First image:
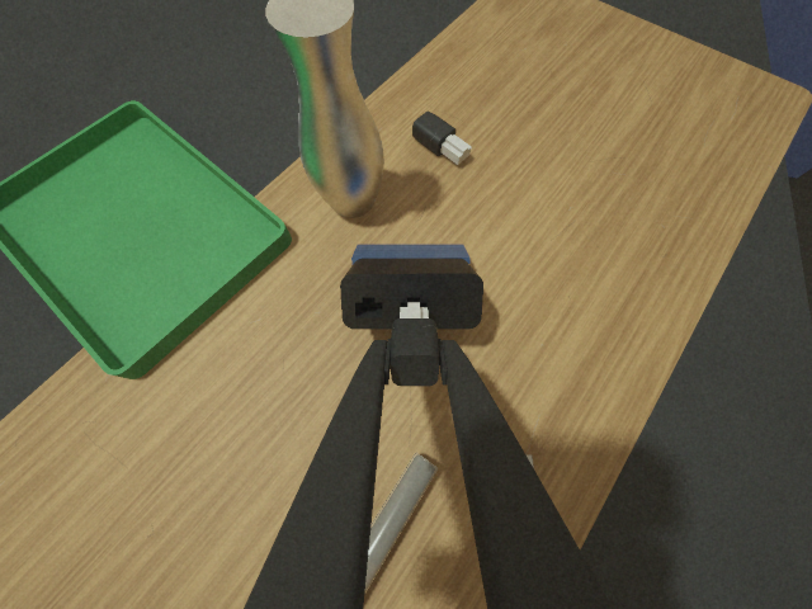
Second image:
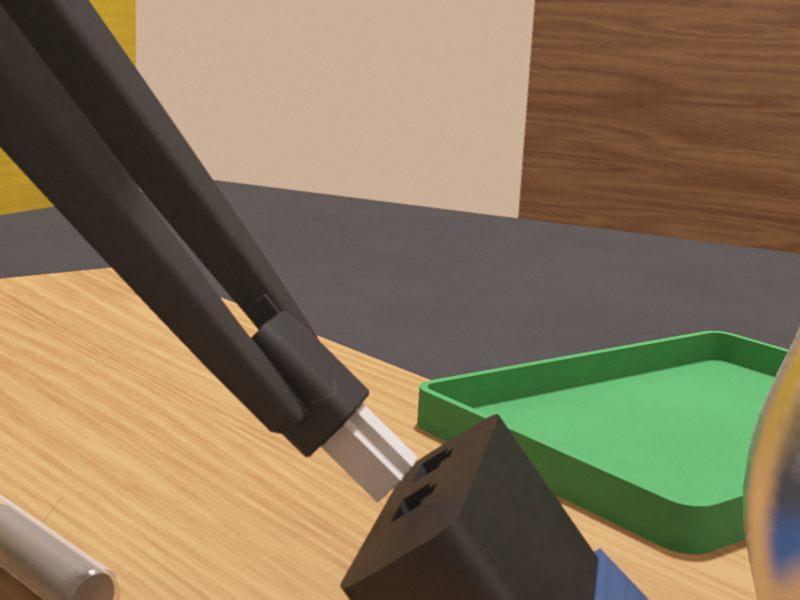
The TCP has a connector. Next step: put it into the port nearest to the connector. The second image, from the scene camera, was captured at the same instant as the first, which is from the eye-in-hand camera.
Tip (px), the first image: [413, 313]
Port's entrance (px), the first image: [413, 310]
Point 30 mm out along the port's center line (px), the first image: [415, 336]
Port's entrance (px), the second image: [411, 502]
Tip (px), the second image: [396, 480]
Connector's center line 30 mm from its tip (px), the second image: [283, 369]
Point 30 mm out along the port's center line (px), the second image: [320, 373]
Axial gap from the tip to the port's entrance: 5.0 mm
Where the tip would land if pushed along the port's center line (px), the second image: [411, 502]
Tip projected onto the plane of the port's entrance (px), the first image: [413, 310]
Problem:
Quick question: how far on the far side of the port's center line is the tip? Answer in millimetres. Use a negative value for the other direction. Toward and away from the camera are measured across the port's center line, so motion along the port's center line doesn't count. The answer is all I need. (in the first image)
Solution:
0.0
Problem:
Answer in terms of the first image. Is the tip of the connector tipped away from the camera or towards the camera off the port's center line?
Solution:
Towards
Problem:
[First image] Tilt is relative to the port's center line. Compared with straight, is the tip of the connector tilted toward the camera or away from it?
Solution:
The tip is tilted 11° toward the camera.
